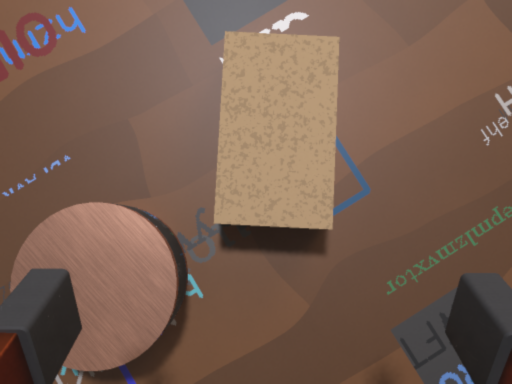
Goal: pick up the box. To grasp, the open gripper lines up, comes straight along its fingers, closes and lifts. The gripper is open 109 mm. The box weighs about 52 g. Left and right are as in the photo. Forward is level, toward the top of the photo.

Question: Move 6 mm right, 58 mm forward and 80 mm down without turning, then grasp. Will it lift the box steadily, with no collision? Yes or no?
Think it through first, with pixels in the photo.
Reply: Open fingertips: (164, 152) and (381, 154)
Their height above the table: 44 mm
Way in: clear.
Between the pads: nothing. They close 8 mm short of it.
Answer: No

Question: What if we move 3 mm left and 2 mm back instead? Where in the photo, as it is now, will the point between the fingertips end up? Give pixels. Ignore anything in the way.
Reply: (252, 309)

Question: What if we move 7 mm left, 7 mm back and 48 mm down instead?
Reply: (245, 297)
